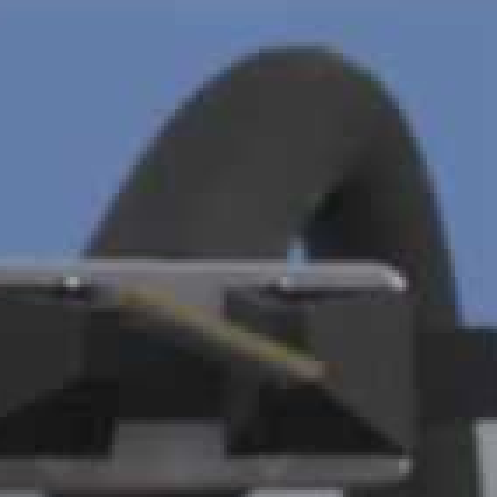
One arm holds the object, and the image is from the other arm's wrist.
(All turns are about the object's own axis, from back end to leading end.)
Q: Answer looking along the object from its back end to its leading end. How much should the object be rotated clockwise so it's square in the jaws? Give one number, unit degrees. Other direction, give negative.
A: 23
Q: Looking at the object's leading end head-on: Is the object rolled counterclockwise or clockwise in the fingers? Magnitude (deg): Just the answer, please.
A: clockwise, 23 degrees
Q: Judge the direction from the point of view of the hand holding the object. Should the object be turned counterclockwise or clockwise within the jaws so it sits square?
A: clockwise
